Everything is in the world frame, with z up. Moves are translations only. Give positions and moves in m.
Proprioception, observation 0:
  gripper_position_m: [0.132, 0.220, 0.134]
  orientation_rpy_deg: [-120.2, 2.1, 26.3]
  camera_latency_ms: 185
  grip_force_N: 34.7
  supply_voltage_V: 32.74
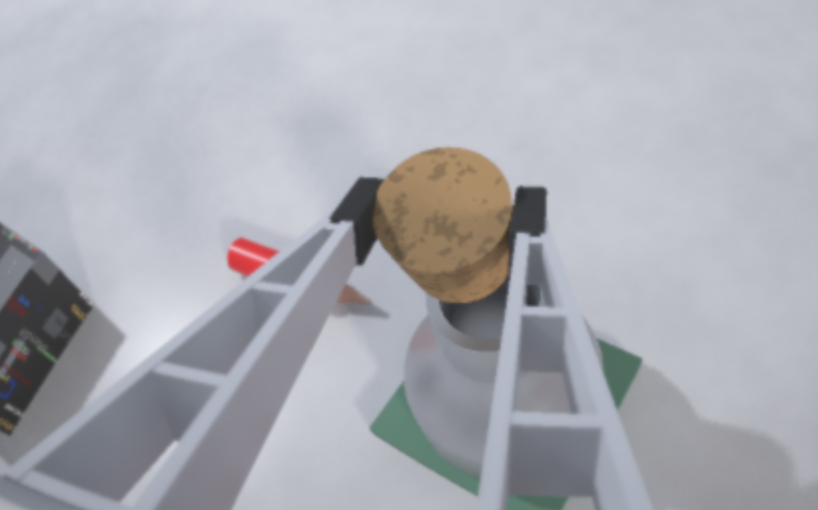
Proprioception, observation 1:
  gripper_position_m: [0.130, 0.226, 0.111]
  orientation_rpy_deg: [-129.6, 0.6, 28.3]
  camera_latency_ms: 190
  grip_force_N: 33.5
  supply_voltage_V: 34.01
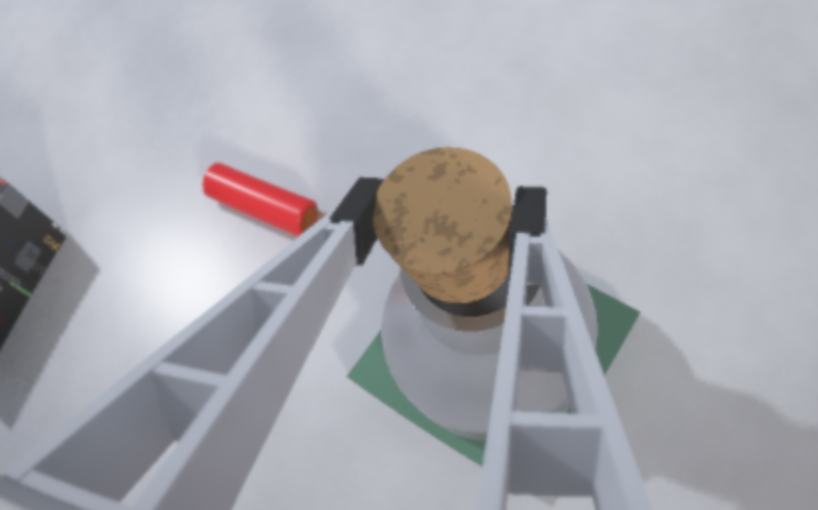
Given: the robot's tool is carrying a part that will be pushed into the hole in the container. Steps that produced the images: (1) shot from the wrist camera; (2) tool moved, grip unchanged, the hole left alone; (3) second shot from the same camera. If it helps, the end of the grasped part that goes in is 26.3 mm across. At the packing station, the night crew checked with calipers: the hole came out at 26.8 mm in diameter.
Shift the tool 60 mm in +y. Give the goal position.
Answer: [0.130, 0.286, 0.111]
